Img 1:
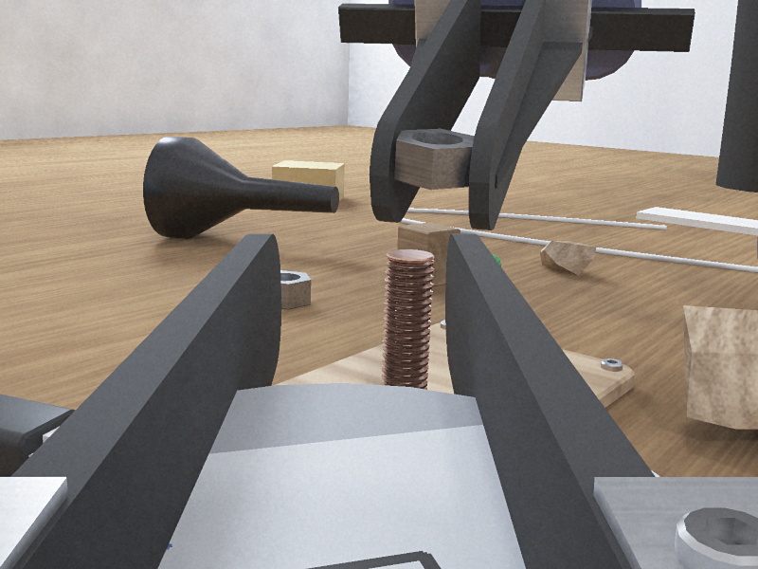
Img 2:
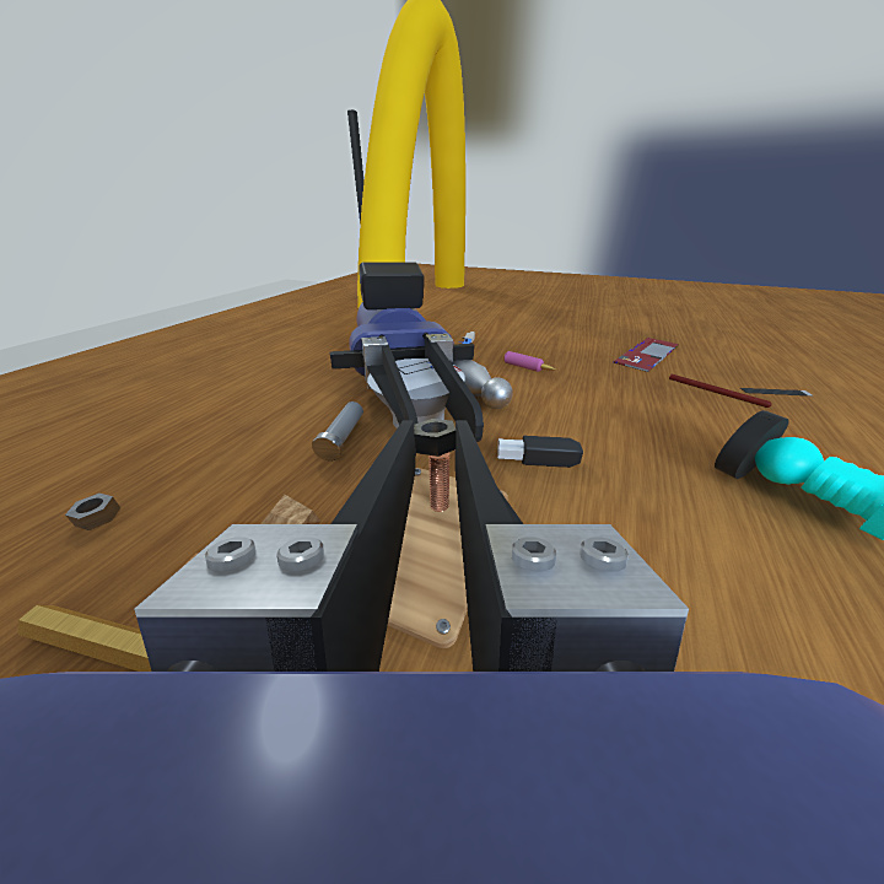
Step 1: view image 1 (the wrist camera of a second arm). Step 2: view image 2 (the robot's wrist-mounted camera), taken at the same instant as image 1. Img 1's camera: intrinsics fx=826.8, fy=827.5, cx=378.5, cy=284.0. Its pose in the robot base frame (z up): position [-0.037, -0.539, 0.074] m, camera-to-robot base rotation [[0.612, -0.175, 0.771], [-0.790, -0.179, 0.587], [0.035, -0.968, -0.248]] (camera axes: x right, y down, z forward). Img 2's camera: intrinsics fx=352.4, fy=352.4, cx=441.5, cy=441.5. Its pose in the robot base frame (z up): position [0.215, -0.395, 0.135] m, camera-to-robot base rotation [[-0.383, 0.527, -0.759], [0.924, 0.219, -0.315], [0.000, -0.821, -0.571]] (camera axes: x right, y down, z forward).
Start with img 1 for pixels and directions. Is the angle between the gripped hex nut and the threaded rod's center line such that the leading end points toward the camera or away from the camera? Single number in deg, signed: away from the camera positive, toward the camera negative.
9
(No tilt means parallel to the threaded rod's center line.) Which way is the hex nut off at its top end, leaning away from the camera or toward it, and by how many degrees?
Toward the camera, 9°
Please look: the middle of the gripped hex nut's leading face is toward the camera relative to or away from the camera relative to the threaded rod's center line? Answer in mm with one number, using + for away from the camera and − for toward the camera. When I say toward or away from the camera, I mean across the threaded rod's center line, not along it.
14
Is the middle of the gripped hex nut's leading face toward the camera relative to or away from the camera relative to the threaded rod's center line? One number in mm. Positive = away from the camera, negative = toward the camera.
14
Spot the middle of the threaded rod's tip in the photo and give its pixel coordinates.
[410, 254]
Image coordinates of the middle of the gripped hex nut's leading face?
[434, 177]
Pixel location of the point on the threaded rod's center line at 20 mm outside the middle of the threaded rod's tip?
[414, 153]
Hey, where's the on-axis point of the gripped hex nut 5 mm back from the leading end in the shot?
[436, 154]
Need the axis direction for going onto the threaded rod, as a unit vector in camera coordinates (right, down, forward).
[-0.04, 0.97, 0.25]
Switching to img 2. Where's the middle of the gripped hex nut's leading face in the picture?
[435, 446]
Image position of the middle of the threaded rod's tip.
[439, 452]
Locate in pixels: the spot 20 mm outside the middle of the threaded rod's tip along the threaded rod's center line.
[439, 415]
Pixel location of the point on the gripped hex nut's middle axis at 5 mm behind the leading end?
[434, 435]
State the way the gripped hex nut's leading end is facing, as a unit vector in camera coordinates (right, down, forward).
[0.05, 0.90, 0.44]
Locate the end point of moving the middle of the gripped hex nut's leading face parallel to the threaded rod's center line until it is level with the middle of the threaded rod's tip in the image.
[435, 472]
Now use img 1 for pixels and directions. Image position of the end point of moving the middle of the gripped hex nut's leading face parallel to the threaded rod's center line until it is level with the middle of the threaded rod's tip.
[431, 241]
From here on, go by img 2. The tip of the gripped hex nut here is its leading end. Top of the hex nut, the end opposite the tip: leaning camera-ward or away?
Away
